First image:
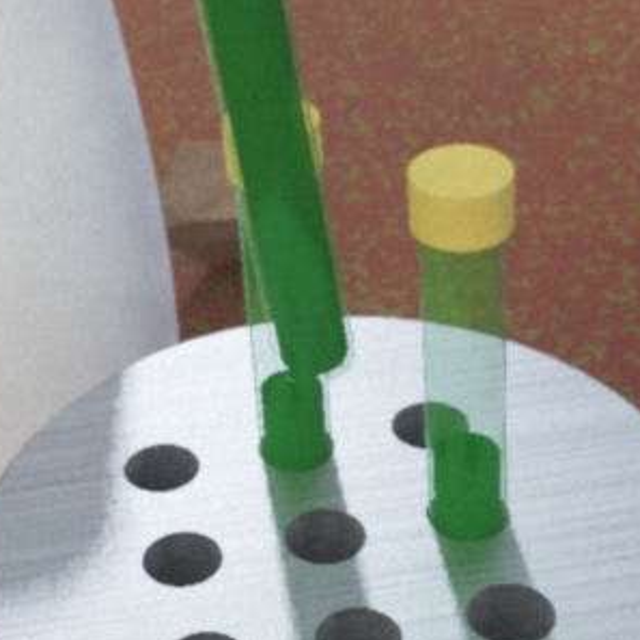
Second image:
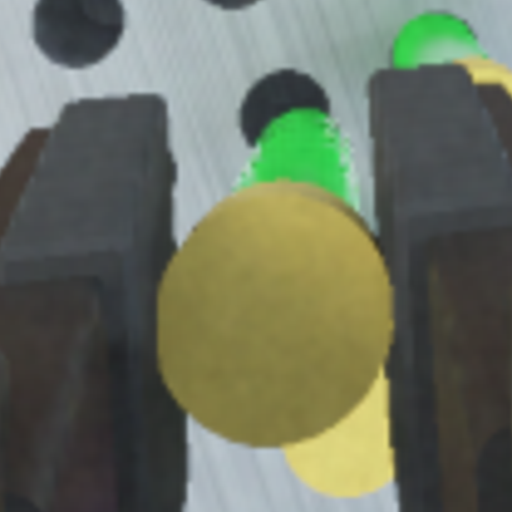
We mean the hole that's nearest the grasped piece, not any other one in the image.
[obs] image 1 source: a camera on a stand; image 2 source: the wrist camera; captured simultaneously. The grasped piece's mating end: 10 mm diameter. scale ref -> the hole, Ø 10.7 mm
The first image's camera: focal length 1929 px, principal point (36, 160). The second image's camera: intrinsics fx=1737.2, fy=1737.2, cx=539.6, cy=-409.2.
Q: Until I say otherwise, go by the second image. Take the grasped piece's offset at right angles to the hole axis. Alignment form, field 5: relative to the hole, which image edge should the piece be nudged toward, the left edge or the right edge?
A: Left edge

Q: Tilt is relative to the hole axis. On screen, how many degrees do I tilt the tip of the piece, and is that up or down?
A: 6°, up
